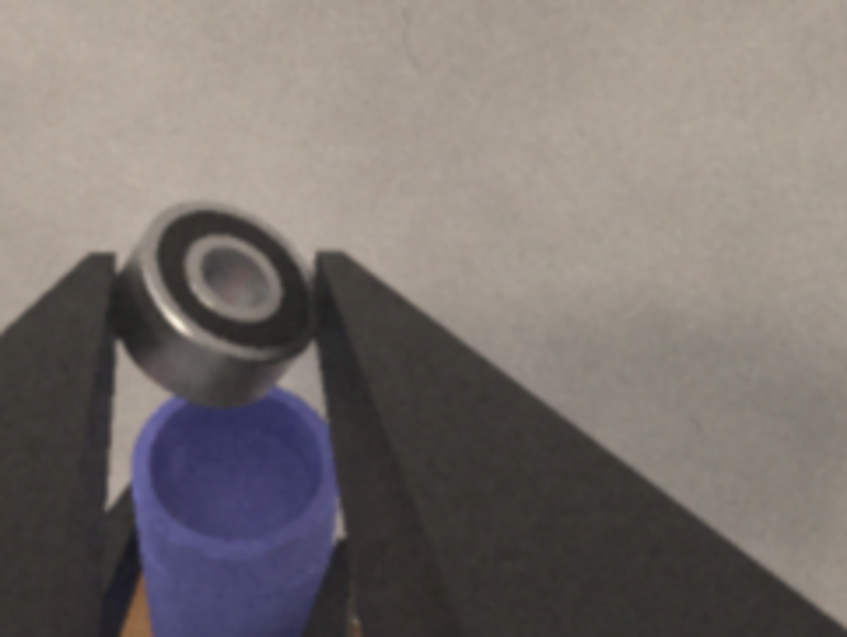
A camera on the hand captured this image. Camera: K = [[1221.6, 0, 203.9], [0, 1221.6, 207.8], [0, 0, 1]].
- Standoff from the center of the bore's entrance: 25.5 mm
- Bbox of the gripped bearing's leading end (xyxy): [109, 248, 284, 408]
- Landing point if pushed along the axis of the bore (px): [206, 463]
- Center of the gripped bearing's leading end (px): [199, 324]
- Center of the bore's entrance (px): [235, 461]
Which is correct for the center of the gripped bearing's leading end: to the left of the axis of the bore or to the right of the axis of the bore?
Left
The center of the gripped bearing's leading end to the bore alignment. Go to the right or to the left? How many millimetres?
3.4 mm right
